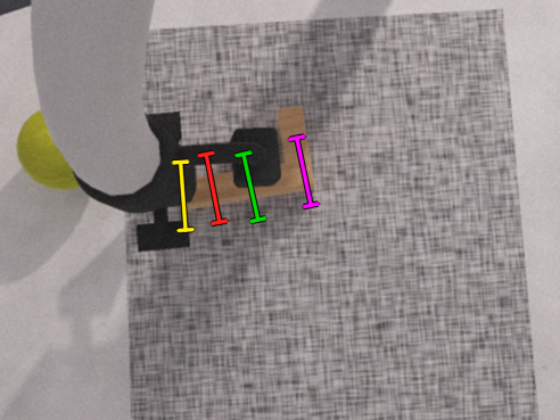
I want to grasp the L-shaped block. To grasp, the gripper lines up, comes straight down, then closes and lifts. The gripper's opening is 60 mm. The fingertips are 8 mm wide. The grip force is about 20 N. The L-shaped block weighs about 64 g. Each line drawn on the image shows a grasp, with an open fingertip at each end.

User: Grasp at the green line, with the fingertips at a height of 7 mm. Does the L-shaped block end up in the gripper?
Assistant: Yes
